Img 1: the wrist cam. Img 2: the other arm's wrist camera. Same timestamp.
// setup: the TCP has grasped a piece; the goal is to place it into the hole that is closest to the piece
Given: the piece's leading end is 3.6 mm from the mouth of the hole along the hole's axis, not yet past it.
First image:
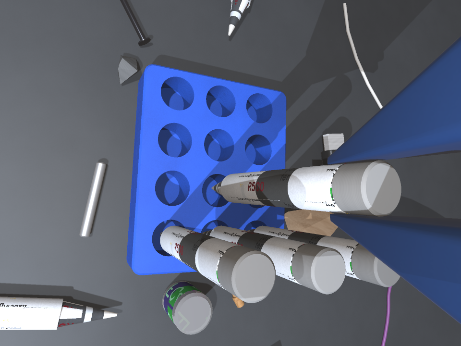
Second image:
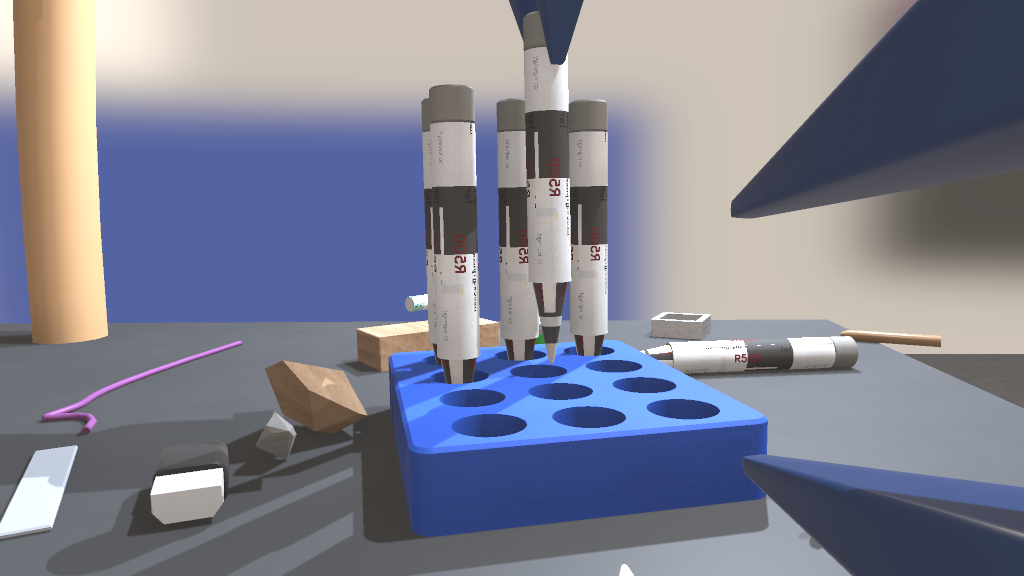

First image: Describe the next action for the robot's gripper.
Shift the piece 5 mm away from the viewer. Then slide it straight in.

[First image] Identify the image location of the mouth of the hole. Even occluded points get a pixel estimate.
(217, 190)

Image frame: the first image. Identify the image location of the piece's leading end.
(212, 188)

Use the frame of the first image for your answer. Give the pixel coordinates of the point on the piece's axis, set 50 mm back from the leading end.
(244, 188)

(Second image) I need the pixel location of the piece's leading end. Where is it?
(551, 362)

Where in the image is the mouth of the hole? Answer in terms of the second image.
(538, 371)

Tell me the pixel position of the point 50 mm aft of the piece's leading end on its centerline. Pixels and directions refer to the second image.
(549, 248)

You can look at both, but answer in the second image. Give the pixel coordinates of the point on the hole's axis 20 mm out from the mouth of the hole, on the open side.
(537, 325)

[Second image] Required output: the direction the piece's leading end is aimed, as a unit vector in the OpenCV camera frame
[0.02, 1.00, 0.09]

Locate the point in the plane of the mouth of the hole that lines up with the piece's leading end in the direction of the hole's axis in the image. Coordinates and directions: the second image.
(551, 370)

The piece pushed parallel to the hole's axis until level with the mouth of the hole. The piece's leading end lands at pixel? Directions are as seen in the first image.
(210, 188)

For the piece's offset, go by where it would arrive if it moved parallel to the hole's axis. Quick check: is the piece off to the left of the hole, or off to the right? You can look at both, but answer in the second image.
It's off to the right.

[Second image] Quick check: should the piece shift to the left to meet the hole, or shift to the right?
It should shift to the left.

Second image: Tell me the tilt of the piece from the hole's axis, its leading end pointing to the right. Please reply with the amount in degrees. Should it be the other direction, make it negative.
0
